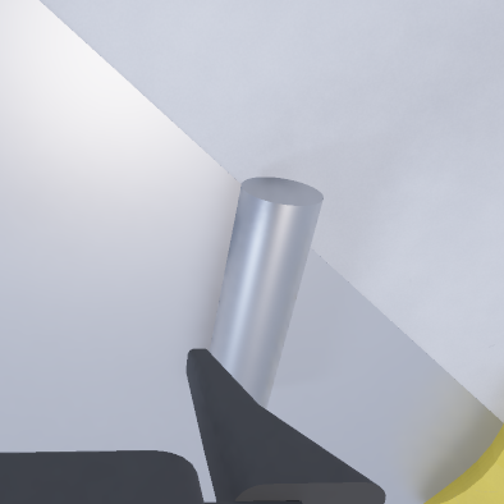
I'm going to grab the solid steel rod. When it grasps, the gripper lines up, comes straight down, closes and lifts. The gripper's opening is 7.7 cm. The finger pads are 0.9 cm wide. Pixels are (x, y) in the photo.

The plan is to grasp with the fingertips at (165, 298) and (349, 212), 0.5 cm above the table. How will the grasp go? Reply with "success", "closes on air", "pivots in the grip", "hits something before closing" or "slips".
pivots in the grip
